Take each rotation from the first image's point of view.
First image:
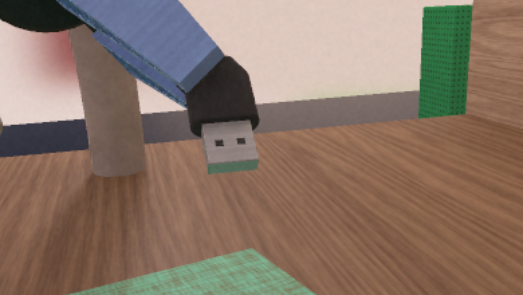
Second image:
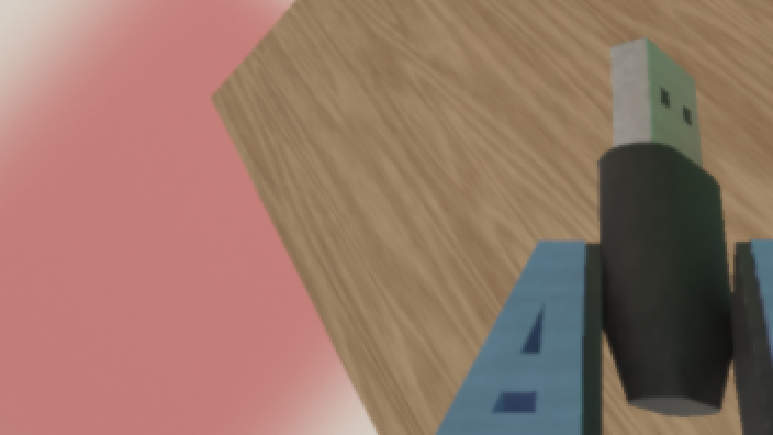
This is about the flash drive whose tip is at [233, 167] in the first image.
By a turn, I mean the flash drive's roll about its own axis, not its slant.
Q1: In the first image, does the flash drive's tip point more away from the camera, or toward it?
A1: toward

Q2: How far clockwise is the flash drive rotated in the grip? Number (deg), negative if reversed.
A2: 29.0
